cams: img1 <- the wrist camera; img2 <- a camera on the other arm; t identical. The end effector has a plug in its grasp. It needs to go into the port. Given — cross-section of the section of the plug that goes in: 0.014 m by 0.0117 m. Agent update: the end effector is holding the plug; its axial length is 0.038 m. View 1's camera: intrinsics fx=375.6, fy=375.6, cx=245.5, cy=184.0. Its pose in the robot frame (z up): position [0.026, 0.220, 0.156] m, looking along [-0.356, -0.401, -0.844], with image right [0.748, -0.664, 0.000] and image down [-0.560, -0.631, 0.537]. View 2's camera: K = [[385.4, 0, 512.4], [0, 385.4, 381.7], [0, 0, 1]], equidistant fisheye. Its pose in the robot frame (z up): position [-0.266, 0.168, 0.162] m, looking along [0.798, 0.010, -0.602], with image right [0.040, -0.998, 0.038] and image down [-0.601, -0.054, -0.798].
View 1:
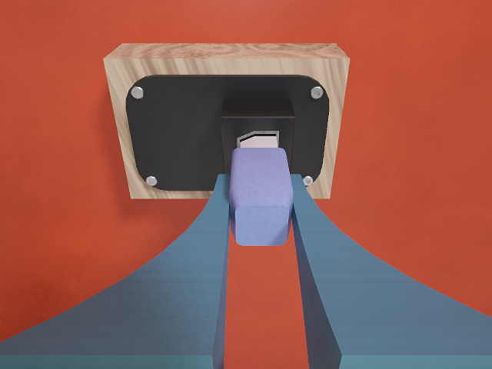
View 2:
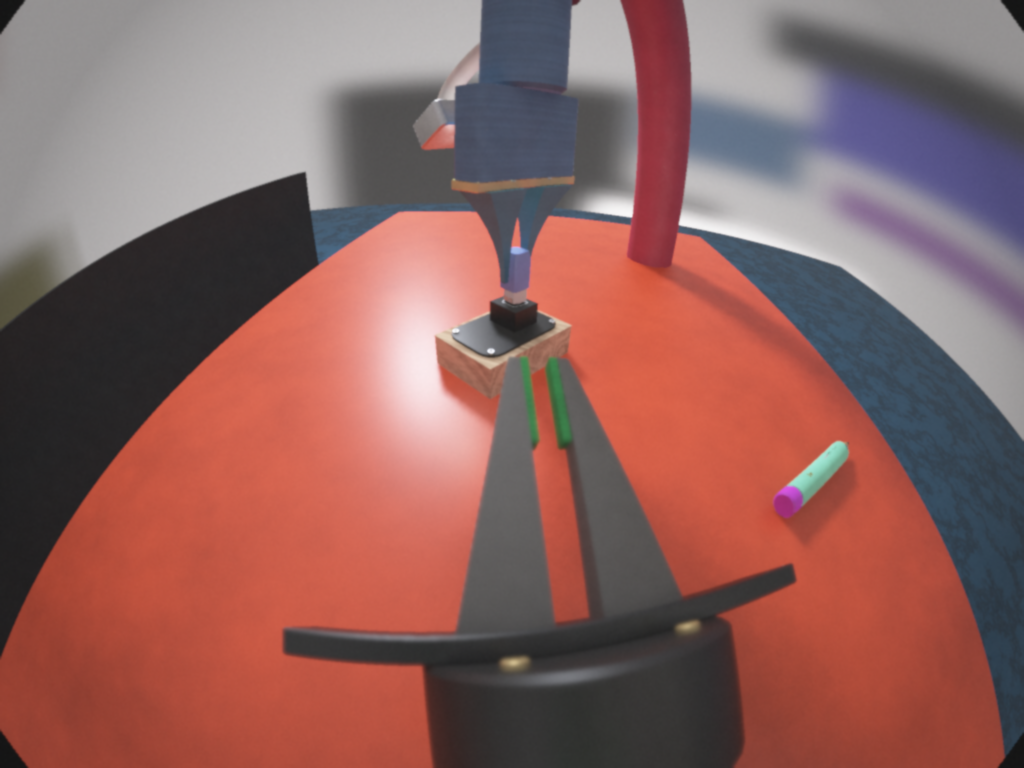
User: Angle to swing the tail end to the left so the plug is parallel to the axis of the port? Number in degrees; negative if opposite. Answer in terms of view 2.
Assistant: 0

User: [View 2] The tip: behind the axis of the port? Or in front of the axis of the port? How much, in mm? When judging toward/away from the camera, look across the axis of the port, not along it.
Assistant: 0.1 mm behind

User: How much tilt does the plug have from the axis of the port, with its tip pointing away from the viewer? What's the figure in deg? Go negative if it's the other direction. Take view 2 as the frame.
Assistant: 0

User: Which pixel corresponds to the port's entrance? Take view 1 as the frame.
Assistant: (257, 153)

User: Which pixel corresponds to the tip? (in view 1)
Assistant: (257, 154)

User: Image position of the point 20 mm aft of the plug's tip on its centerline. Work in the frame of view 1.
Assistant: (259, 187)

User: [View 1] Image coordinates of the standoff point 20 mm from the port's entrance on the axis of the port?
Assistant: (259, 184)

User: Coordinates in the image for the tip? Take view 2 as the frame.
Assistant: (513, 299)

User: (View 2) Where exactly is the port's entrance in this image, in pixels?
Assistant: (513, 301)

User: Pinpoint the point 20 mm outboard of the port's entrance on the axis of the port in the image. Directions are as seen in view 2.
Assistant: (515, 276)

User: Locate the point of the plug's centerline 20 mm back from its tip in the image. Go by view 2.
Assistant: (515, 274)

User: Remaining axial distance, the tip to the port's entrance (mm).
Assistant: 1.5 mm

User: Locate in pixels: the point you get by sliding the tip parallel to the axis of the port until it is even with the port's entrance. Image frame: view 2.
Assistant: (513, 301)

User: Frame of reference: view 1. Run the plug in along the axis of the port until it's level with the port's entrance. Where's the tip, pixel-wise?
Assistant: (257, 152)

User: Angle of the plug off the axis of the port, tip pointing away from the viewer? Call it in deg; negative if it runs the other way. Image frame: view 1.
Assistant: 0

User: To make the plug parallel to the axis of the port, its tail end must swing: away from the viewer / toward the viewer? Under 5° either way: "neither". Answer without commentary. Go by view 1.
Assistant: neither
